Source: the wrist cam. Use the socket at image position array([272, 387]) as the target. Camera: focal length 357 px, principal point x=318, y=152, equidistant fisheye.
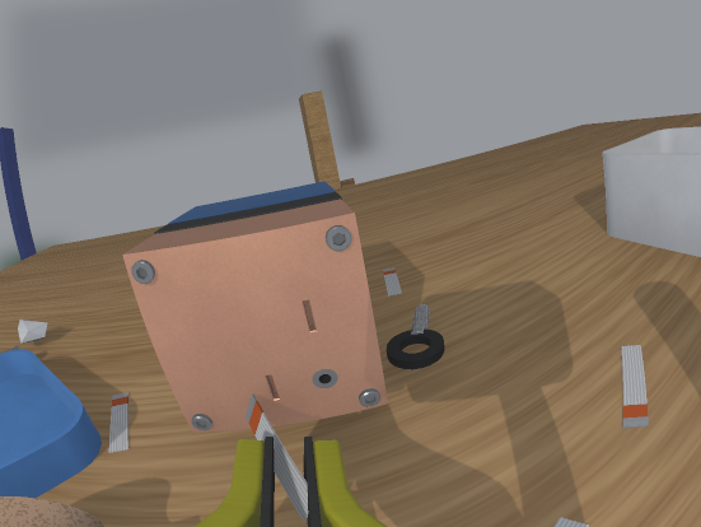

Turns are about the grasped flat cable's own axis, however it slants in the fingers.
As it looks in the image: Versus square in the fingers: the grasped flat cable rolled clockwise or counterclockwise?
Clockwise
